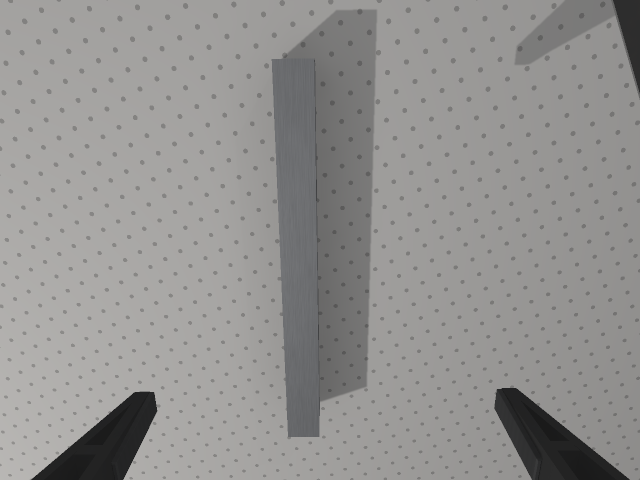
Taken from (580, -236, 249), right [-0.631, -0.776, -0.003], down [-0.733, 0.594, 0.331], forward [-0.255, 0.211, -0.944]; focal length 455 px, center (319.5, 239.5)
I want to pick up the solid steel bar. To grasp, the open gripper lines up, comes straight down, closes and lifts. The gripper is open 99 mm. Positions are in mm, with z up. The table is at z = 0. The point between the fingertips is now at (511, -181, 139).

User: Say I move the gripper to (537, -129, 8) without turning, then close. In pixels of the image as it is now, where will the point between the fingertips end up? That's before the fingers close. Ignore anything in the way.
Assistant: (224, 267)

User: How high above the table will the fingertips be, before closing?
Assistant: 8 mm

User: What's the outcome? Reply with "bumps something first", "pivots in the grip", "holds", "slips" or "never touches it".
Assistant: bumps something first

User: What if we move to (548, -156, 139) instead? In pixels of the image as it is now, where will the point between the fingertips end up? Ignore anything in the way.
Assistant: (173, 363)

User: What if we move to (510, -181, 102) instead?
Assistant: (326, 335)

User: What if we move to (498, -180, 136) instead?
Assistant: (348, 423)

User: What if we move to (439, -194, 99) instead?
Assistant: (459, 432)

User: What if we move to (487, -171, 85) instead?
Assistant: (340, 363)
